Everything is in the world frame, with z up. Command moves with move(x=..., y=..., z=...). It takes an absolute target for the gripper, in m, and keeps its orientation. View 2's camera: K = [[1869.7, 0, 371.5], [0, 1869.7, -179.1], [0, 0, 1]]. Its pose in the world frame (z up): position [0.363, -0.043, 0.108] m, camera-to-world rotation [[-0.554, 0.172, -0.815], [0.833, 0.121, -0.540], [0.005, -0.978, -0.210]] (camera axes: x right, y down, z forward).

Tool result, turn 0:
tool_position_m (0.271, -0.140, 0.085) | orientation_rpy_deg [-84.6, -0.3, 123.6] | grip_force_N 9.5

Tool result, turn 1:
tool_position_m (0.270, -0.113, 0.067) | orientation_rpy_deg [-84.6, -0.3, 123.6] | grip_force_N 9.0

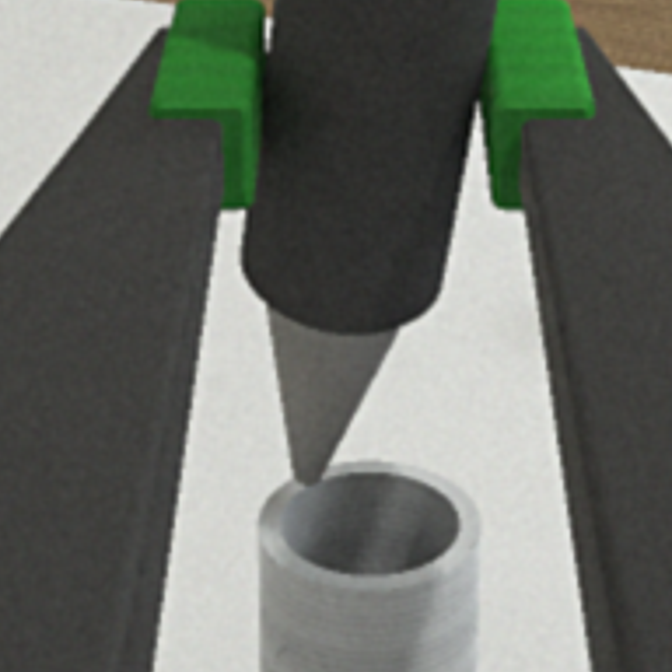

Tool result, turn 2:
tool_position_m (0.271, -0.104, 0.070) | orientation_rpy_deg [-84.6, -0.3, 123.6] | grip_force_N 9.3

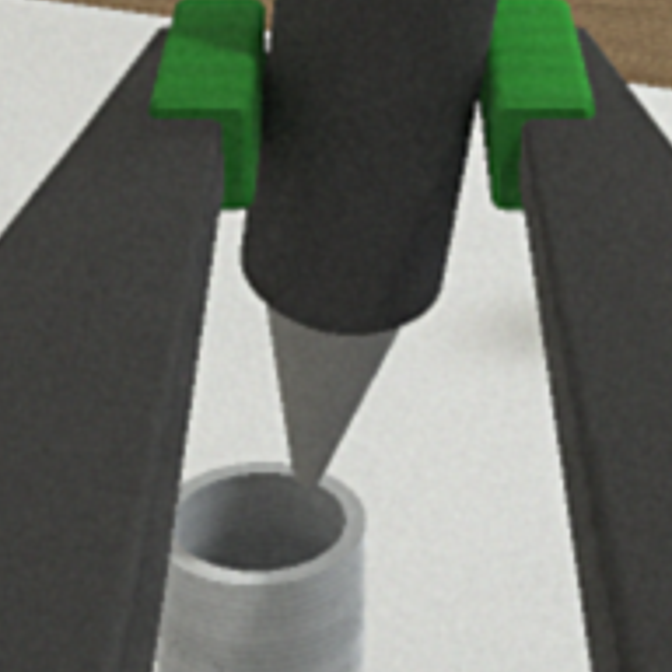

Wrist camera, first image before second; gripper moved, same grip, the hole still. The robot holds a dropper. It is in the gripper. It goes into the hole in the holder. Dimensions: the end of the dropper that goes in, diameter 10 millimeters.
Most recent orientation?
[-84.6, -0.3, 123.6]

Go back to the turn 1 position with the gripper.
move(x=0.270, y=-0.113, z=0.067)
